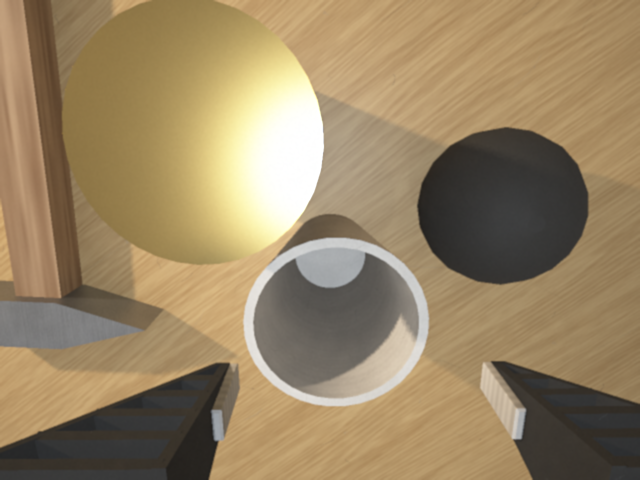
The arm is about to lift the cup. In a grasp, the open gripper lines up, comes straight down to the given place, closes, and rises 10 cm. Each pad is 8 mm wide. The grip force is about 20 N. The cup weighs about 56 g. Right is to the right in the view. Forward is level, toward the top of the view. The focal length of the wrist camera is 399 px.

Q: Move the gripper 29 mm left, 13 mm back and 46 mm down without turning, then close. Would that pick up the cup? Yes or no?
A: Yes
